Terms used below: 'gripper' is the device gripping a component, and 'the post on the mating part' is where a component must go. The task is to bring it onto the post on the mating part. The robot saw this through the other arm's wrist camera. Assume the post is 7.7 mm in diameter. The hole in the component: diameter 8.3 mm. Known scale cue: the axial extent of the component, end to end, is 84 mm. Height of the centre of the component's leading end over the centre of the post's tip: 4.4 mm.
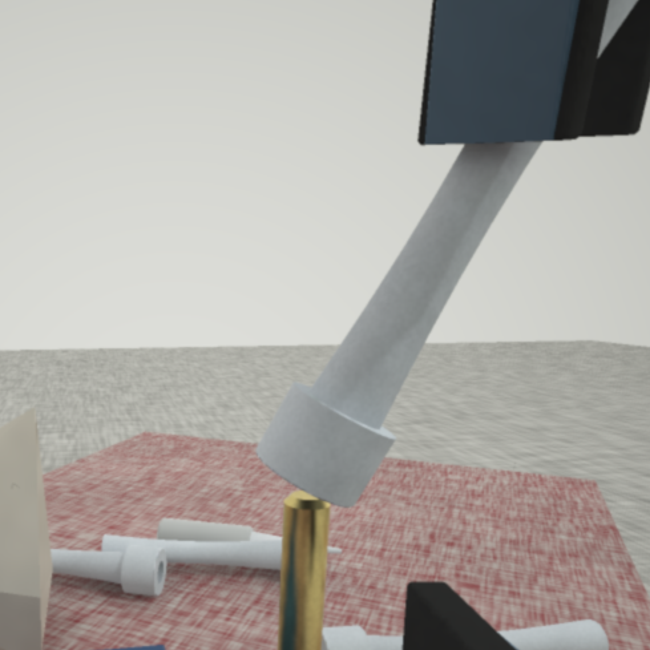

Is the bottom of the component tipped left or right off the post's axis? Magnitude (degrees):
27° left
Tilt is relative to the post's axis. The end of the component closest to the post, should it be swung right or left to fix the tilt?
It should be swung right.
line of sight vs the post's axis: 72°
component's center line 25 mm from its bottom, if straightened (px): (312, 316)
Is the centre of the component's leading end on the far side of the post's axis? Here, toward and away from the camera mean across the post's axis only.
no
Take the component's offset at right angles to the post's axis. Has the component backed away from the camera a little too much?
No
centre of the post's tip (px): (307, 495)
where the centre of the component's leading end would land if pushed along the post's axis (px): (302, 503)
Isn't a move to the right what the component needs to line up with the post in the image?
Yes
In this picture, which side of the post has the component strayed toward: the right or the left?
It has strayed toward the left.
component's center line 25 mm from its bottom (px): (388, 334)
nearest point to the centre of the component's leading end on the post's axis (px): (308, 469)
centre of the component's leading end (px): (304, 477)
